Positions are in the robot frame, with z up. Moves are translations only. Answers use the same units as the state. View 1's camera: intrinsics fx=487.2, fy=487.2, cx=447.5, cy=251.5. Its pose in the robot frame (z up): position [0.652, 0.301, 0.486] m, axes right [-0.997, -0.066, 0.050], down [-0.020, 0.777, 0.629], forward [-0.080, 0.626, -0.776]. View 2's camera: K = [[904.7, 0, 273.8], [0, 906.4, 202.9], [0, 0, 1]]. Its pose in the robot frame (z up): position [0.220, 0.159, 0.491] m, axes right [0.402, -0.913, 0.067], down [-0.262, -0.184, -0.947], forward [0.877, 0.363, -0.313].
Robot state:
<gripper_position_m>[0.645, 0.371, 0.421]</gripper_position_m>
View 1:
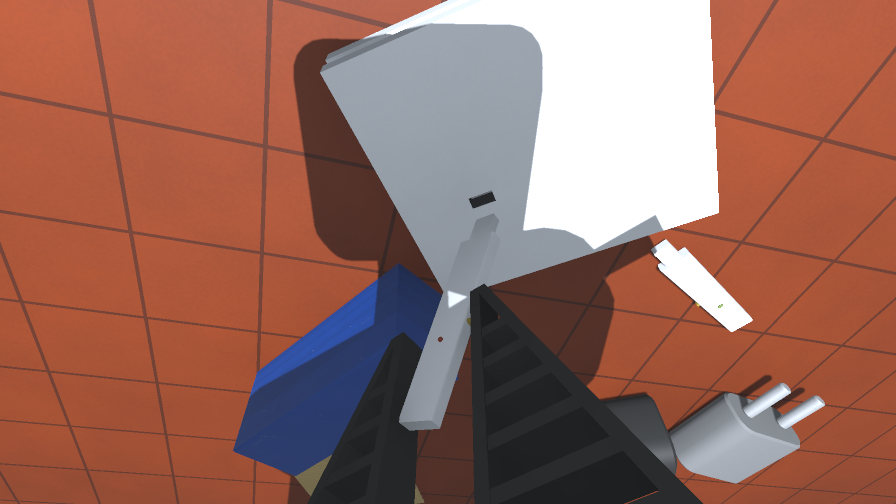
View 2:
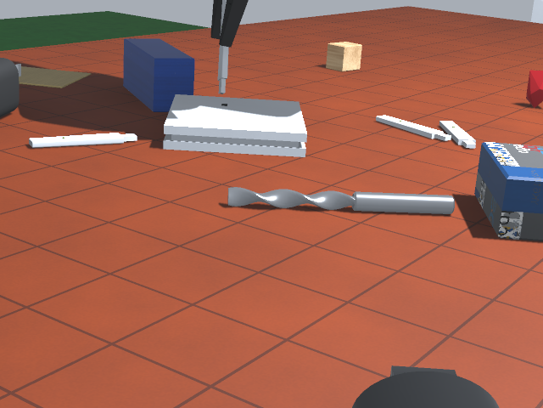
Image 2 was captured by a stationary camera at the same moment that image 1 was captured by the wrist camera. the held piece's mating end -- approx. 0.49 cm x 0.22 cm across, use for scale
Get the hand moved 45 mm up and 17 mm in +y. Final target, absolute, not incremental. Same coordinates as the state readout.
[0.645, 0.388, 0.466]

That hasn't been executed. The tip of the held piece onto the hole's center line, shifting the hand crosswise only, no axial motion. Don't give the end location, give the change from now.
[0.001, -0.001, 0.000]
